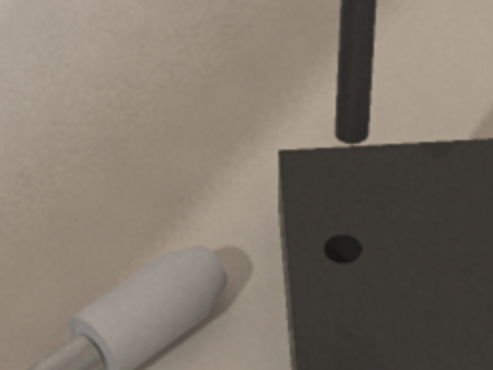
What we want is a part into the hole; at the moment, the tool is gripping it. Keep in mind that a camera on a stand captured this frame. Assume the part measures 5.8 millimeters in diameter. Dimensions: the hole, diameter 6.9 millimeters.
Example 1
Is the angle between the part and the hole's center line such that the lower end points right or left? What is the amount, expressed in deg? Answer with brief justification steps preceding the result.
Lower end at (351, 133)
20 mm back along its center line: (356, 38)
If it were straight, that would be at (355, 47)
The difference has a component of 0.9 px right
At about 6.27 px/mm, that's 0.9 / 6.27 = 0.1 mm
Its top leans asin(0.1 / 20) = 0° that way
So: 0°
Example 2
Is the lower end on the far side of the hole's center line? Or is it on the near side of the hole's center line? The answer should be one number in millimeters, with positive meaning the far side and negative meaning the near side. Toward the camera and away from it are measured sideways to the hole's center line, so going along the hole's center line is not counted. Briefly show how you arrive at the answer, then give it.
Lower end at (351, 133), hole at (342, 248)
Gap along the axis ≈ 32.6 mm
Pushed straight in, it lands at (346, 257)
Its miss has a component of 8.0 px to the near side
Scale that way ≈ 4.23 px/mm
Offset = 8.0 / 4.23 = 1.9 mm
So: -1.9
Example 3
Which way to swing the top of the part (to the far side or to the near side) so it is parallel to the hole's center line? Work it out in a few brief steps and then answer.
If it were straight, the part would be seen about 43° from end-on
It's seen about 50° from end-on
Its top leans 50 - 43 = 7° to the far side, so its lower end points to the near side
So: near side
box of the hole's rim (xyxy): [323, 234, 362, 263]
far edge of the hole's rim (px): (343, 234)
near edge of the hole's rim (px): (342, 263)
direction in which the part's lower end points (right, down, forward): [0.06, 0.69, 0.72]
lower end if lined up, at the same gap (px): (347, 124)
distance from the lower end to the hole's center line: 2.0 mm
